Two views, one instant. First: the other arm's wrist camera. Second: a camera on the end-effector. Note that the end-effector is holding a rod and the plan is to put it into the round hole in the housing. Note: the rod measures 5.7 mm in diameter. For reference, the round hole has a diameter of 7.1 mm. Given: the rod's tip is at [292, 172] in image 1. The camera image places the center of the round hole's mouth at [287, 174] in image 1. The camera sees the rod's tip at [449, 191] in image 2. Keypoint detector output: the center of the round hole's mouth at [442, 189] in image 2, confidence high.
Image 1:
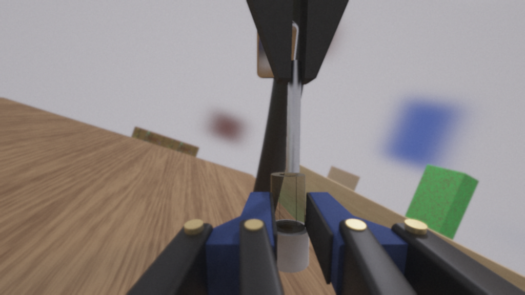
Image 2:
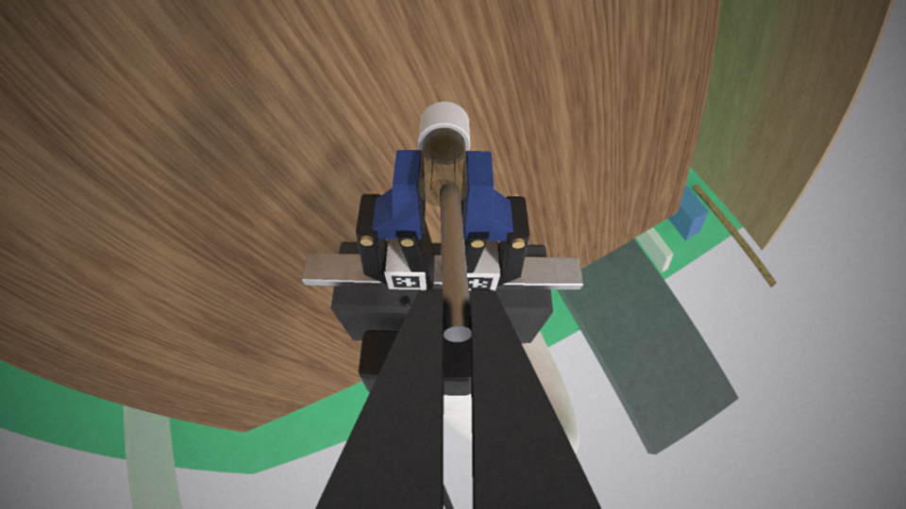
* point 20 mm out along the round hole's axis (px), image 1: [288, 126]
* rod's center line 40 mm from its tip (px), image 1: [294, 80]
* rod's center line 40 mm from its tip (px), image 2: [456, 303]
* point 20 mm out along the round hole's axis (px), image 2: [441, 242]
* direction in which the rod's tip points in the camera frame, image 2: [-0.04, -0.71, 0.70]
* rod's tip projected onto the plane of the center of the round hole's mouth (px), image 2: [449, 189]
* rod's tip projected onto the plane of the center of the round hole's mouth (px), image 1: [292, 174]
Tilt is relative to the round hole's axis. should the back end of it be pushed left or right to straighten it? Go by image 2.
left
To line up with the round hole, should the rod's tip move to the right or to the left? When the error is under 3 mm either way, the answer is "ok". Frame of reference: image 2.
ok
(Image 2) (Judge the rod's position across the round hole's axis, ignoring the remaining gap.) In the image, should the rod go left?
Yes
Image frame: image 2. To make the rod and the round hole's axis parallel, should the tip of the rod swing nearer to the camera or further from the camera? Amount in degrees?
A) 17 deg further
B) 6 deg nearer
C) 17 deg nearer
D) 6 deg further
B
